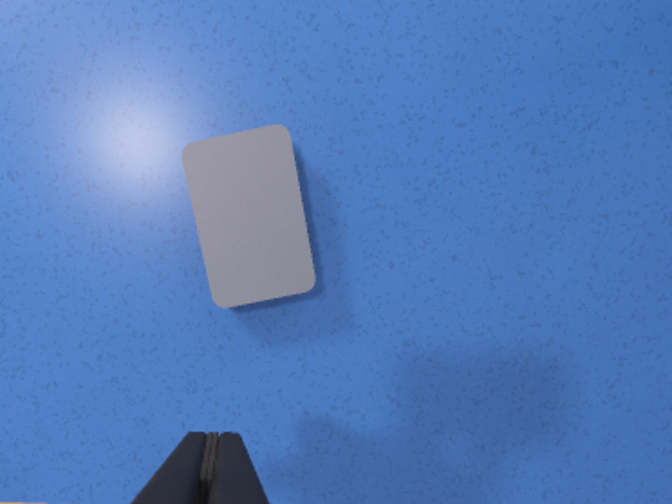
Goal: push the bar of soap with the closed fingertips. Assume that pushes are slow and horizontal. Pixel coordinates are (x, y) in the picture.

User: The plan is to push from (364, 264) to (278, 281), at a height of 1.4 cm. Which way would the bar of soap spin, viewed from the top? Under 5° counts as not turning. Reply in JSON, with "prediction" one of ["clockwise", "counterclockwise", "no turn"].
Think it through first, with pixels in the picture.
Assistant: In the picture, it goes mostly left.
The center of mass is at (249, 219).
The push's line passes below the center of mass.
Pushing left, below the center of mass, turns it clockwise.
Answer: {"prediction": "clockwise"}
